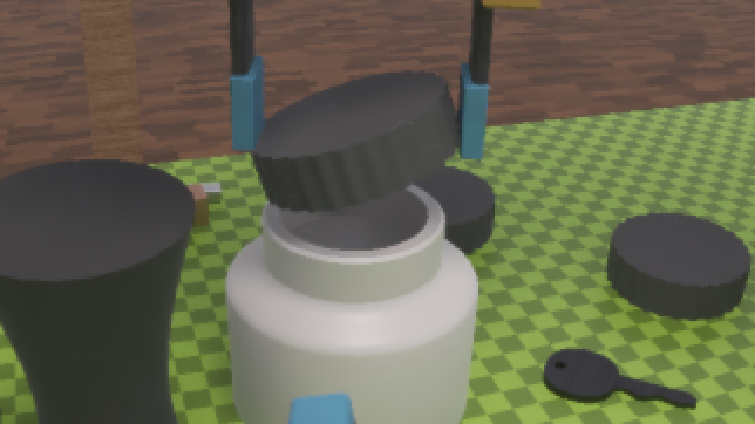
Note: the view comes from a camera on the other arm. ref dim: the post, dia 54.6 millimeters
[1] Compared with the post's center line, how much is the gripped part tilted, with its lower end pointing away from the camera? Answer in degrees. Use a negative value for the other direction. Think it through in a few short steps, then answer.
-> If it were straight, the gripped part would be seen about 64° from end-on
It's seen about 69° from end-on
Its back end leans 69 - 64 = 5° further from the camera, so its lower end points nearer to the camera
Answer: -5
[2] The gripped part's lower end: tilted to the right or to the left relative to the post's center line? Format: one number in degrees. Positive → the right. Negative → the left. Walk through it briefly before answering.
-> Lower end at (362, 161)
10 mm back along its center line: (352, 130)
If it were straight, that would be at (363, 130)
The difference has a component of 11.0 px to the left
At about 3.51 px/mm, that's 11.0 / 3.51 = 3.1 mm
Its back end leans asin(3.1 / 10) = 18° that way, so its lower end points to the right
Answer: +18
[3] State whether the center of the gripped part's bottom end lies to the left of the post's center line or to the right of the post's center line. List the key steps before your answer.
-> Lower end at (362, 161), post at (353, 211)
Gap along the axis ≈ 16.7 mm
Pushed straight on, it lands at (361, 212)
Its miss has a component of 8.2 px to the right
Scale that way ≈ 3.37 px/mm
Offset = 8.2 / 3.37 = 2.4 mm
Answer: right
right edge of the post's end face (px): (441, 213)
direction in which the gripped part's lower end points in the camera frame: [0.29, 0.90, 0.34]
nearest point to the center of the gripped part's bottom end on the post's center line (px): (354, 161)
